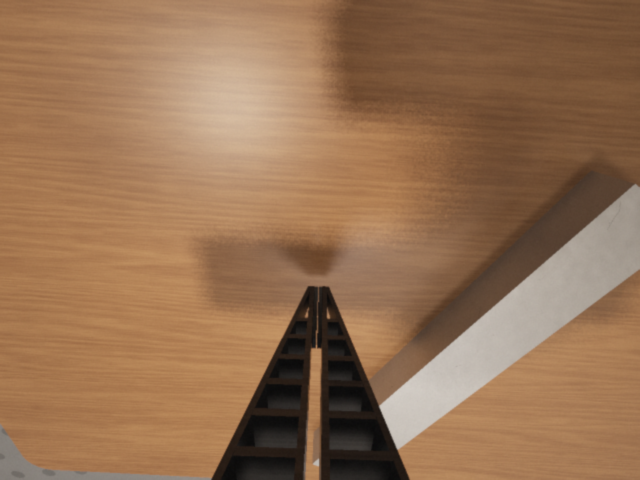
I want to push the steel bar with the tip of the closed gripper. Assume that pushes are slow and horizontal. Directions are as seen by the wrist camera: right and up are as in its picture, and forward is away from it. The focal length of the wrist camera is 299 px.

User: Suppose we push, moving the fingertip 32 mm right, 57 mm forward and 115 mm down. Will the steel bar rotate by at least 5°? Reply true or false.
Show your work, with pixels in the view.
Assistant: The push goes from (318, 291) to (372, 470).
In the view, it goes mostly down.
The center of mass is at (446, 361).
The push's line passes left of the center of mass.
Pushing down, left of the center of mass, turns it counterclockwise.
Answer: true
